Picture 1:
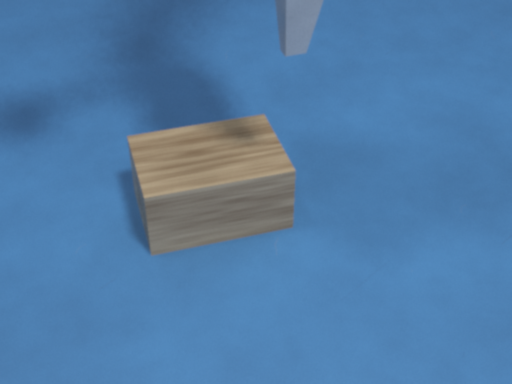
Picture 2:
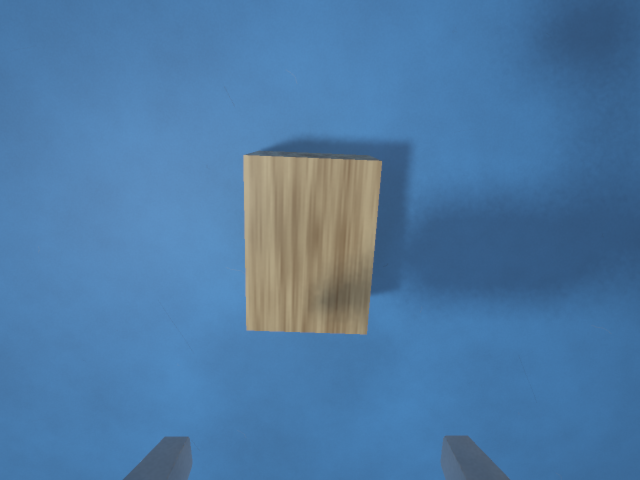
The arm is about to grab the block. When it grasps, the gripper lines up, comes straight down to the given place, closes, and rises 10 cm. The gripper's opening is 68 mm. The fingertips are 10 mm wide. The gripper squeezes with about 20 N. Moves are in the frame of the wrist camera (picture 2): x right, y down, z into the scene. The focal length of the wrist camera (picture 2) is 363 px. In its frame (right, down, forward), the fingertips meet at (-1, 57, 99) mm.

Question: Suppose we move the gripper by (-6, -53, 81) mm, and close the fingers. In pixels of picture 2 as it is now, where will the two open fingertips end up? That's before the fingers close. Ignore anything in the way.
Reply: (238, 248) and (375, 248)

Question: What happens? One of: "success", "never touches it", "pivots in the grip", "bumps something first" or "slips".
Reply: success

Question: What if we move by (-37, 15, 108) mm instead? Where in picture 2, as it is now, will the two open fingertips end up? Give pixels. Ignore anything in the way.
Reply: (193, 365) and (313, 365)
